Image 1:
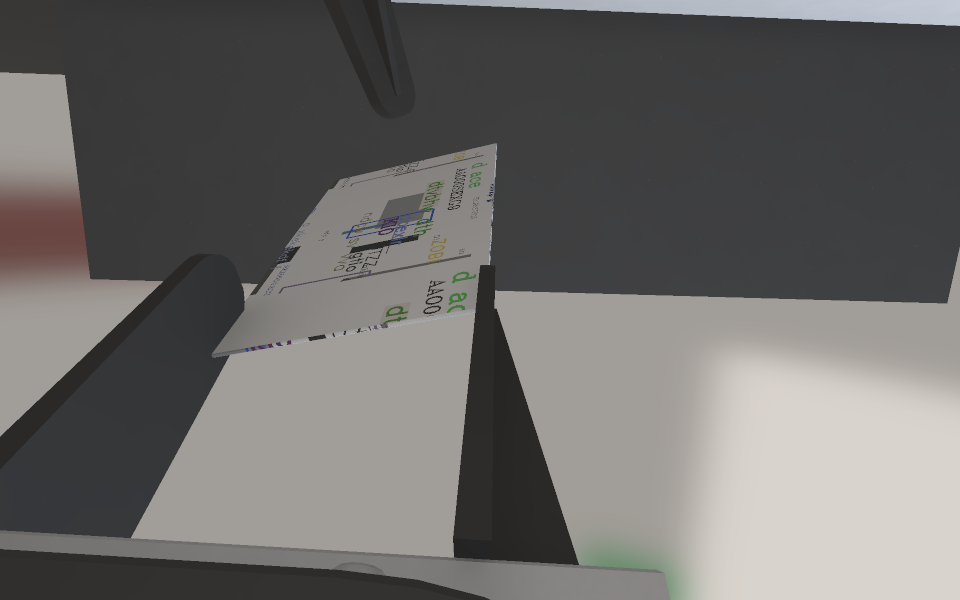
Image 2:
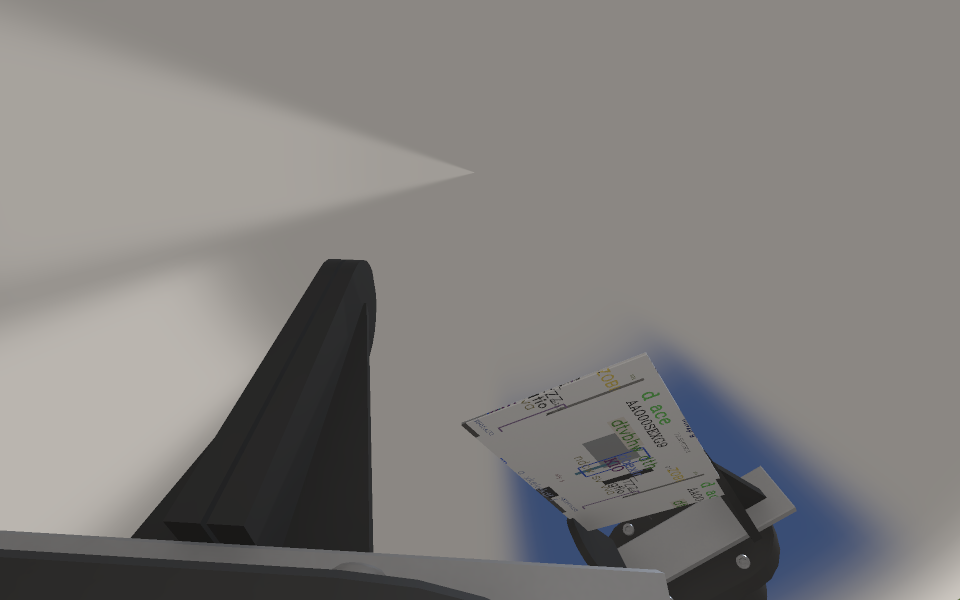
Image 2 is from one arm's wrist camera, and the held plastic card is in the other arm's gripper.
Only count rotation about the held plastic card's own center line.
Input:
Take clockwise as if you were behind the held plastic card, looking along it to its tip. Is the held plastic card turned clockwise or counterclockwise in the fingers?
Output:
counterclockwise

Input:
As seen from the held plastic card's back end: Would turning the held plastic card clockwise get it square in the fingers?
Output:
yes

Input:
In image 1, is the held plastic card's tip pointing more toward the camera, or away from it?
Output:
away

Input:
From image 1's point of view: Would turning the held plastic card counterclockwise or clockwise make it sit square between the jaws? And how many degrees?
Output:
14.8 degrees clockwise
